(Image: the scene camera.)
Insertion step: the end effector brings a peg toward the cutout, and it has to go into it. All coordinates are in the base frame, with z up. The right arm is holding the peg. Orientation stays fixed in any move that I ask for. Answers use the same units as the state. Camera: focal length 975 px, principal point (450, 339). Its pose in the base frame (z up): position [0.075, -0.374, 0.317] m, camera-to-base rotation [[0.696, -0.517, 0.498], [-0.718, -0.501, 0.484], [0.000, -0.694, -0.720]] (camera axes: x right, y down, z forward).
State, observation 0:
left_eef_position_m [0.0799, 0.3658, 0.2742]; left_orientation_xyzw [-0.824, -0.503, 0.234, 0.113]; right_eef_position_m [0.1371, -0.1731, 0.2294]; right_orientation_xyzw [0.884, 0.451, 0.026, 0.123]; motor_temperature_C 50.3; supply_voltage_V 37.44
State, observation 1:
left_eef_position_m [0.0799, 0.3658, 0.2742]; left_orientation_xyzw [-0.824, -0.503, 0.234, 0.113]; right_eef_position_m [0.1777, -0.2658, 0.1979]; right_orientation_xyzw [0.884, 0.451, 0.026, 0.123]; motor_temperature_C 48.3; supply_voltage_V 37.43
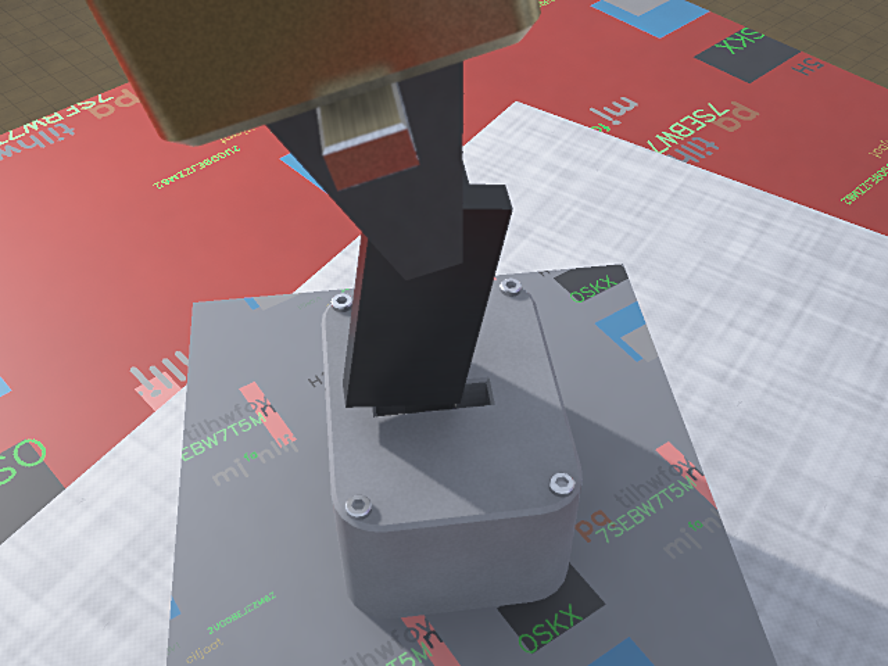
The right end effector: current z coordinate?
0.1979 m
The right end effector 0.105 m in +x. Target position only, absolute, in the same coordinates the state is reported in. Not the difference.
[0.2827, -0.2658, 0.1979]
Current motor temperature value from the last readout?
48.3 C
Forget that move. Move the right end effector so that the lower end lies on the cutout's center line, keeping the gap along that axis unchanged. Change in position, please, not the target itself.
[0.0063, -0.0038, 0.0000]
